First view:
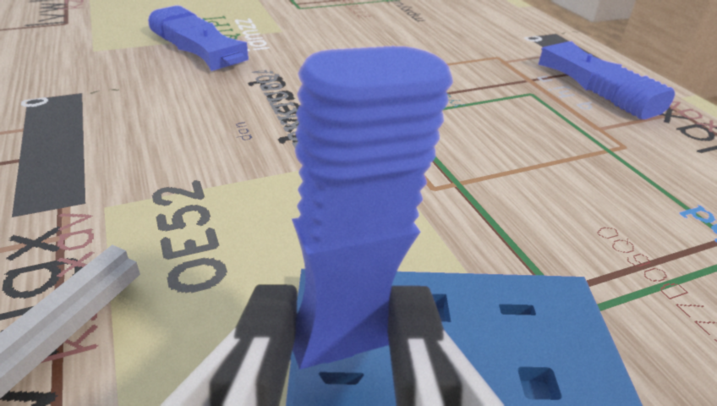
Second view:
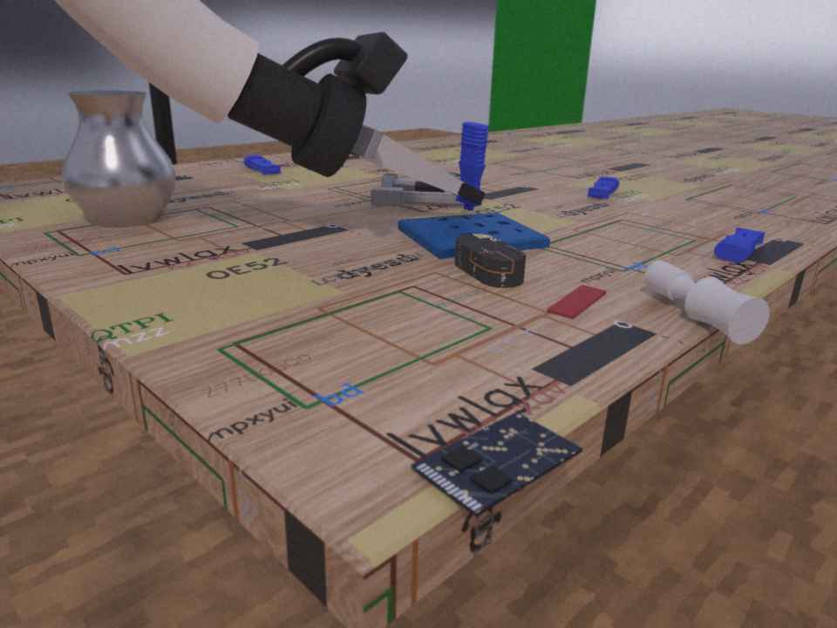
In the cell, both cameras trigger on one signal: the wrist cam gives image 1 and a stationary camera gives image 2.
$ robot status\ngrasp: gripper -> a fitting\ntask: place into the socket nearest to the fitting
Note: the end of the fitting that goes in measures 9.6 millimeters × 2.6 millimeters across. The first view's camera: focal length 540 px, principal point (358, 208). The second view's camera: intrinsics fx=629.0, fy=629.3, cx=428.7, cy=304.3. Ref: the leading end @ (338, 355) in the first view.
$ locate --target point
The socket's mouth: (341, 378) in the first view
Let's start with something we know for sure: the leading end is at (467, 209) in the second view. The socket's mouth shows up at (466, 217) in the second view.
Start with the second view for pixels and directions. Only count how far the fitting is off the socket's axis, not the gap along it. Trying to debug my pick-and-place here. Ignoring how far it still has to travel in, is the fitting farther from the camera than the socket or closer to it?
Farther
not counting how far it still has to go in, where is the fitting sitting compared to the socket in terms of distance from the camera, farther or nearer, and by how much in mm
farther, 1.3 mm
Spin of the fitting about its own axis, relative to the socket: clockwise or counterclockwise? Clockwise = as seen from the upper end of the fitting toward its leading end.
Counterclockwise
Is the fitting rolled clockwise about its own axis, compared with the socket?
No
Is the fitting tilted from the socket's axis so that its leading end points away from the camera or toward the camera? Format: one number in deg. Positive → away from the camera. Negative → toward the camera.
3
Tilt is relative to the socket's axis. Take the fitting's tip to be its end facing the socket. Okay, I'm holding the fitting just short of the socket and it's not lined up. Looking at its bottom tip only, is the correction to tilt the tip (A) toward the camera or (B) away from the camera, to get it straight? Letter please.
A
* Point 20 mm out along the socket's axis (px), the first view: (343, 319)
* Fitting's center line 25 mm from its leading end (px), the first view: (349, 273)
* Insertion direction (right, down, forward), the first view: [-0.04, 0.78, 0.63]
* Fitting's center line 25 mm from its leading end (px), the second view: (470, 178)
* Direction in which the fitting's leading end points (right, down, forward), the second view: [-0.06, 0.90, 0.43]
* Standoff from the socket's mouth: 6.6 mm
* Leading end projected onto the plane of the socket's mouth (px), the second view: (467, 217)
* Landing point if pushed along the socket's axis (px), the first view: (337, 373)
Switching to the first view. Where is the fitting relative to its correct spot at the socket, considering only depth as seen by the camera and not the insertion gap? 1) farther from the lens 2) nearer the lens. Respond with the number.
1
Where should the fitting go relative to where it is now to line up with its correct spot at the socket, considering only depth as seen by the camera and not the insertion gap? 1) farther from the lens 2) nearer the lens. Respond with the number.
2
